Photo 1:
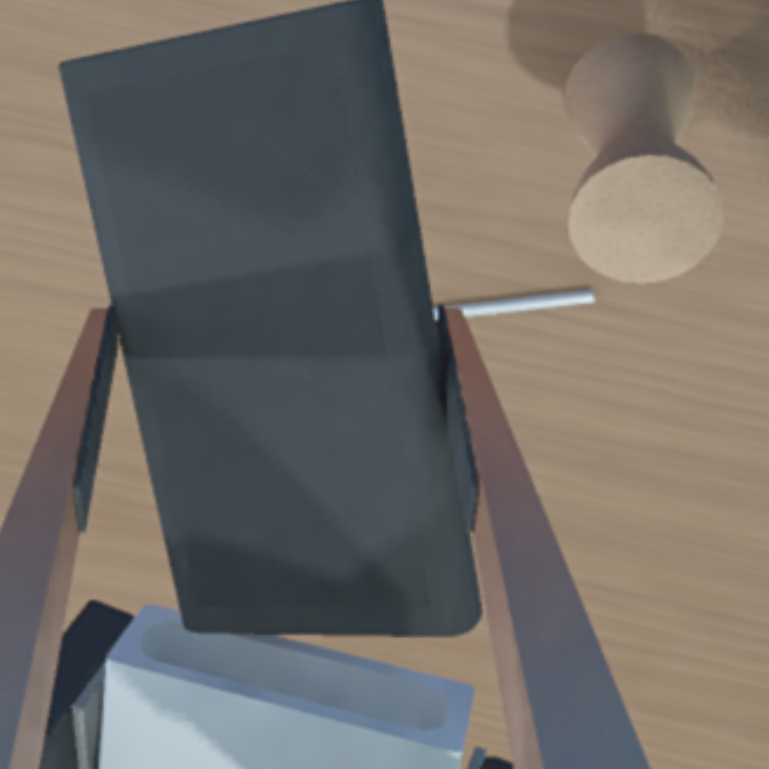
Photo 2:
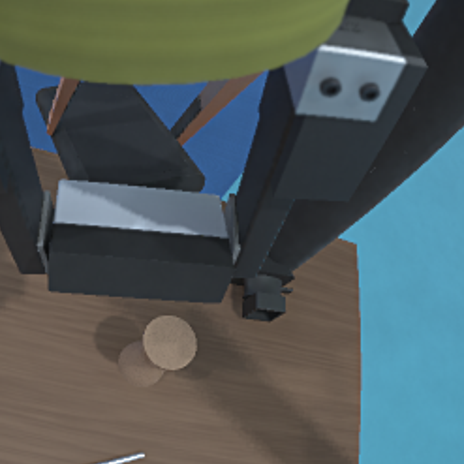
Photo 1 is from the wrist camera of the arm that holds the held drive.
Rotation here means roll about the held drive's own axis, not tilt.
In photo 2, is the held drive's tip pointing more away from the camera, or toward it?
Toward

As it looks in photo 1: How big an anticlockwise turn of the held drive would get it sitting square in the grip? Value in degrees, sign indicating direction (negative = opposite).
+22.6

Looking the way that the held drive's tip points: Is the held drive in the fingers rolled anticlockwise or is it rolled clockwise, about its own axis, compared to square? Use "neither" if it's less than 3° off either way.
Clockwise

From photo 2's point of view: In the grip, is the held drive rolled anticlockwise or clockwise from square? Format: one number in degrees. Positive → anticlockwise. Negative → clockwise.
+22.6
